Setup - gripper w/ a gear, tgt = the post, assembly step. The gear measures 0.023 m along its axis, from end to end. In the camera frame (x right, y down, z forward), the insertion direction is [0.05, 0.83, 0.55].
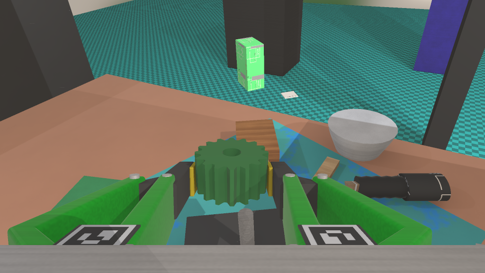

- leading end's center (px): (231, 185)
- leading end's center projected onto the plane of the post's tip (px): (234, 220)
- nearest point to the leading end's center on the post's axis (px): (243, 179)
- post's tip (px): (245, 214)
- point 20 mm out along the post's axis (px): (244, 192)
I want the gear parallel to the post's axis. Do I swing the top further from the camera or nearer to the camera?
nearer
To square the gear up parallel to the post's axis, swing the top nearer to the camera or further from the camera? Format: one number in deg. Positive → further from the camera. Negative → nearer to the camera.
-11
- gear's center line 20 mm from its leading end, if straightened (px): (229, 159)
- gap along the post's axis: 31 mm
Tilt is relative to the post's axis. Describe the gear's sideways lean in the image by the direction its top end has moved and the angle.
Right, 4°
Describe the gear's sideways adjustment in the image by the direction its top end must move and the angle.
Left, 4°
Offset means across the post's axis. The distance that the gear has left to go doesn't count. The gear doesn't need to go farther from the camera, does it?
Yes, it does.
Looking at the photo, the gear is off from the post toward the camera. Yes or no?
Yes
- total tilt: 12 deg
